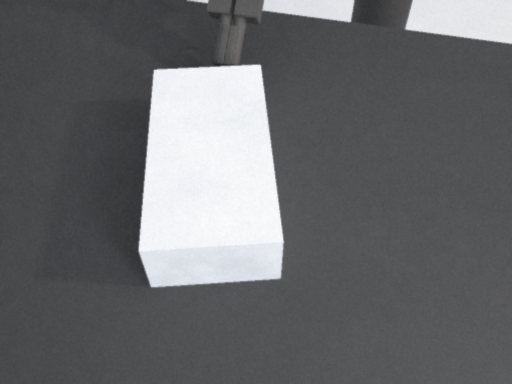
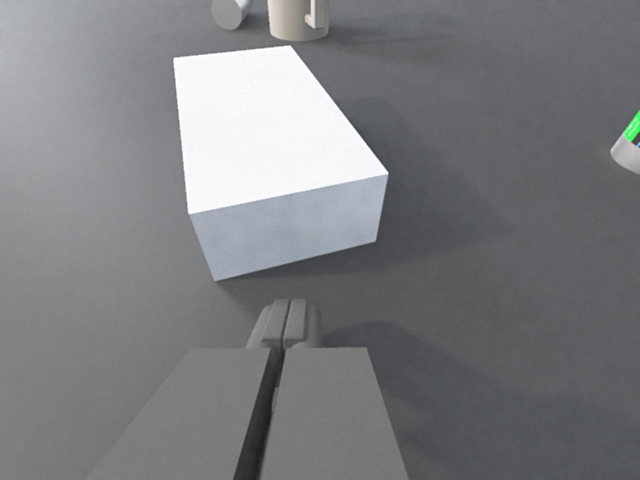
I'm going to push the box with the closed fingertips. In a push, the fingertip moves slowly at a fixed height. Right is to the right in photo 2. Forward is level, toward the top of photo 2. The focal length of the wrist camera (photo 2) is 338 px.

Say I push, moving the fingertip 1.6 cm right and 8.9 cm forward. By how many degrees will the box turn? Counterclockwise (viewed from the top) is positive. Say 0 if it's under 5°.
15
